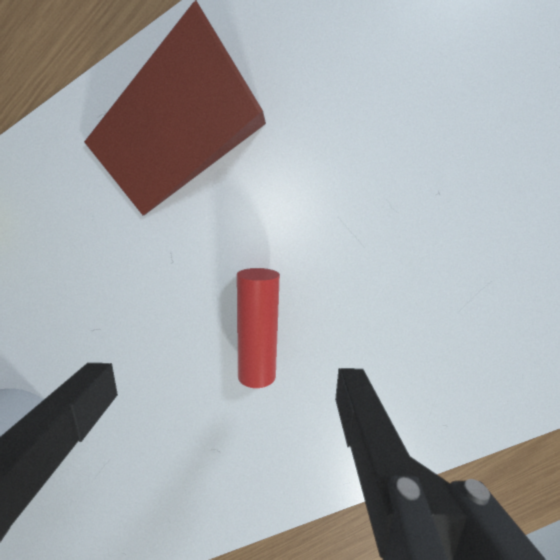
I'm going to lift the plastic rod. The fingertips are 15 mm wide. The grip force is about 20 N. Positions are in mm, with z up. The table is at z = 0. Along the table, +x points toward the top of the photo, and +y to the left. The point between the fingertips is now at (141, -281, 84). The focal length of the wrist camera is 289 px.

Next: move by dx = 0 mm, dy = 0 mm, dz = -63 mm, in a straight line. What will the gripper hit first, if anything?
Nothing

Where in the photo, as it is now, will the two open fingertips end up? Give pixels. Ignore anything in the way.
(173, 310) and (316, 314)

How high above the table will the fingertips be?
21 mm

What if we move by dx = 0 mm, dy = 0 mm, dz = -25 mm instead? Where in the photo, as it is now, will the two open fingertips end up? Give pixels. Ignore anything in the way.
(144, 345) and (326, 349)

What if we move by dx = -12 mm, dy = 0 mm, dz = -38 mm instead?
(158, 352) and (321, 355)

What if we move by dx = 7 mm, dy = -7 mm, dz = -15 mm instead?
(147, 343) and (347, 347)

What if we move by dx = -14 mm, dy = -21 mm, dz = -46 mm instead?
(204, 347) and (358, 350)
